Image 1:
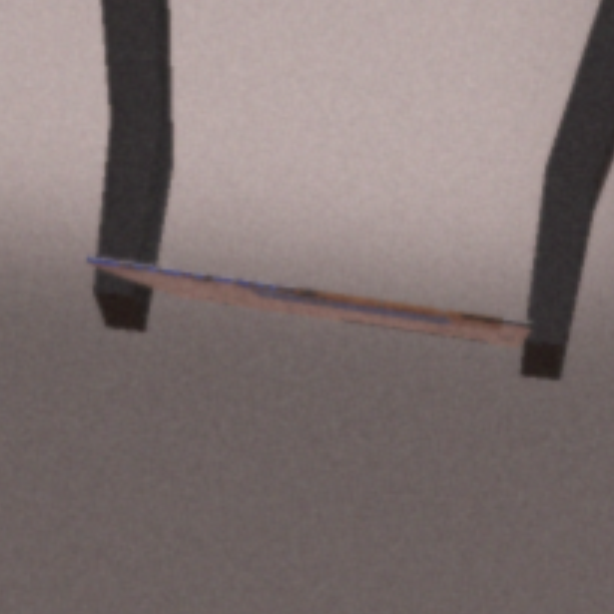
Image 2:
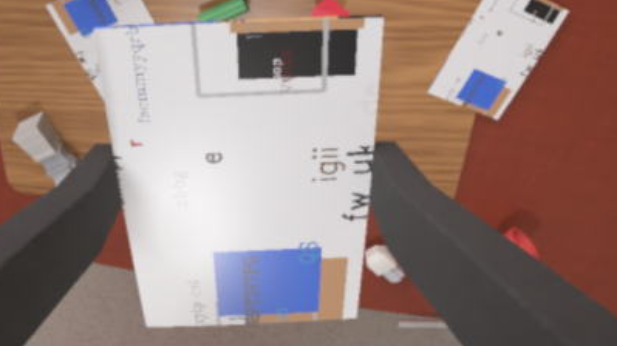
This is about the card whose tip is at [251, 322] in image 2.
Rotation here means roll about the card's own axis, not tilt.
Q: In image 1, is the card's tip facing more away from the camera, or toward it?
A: Toward

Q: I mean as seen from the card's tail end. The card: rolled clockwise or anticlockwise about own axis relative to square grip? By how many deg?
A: 2 degrees anticlockwise

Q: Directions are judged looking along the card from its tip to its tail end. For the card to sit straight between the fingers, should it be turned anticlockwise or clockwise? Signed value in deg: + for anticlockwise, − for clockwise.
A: 2

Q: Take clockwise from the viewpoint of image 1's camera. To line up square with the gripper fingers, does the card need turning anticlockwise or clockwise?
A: Anticlockwise

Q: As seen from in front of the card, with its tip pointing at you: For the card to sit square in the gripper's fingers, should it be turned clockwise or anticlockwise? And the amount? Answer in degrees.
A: 2 degrees anticlockwise
